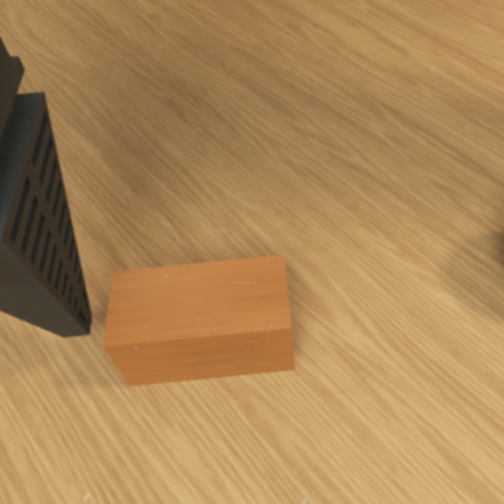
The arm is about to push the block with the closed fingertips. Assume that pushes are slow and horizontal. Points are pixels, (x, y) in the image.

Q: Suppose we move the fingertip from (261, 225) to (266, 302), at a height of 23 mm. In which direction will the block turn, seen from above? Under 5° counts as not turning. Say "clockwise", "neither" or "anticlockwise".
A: clockwise
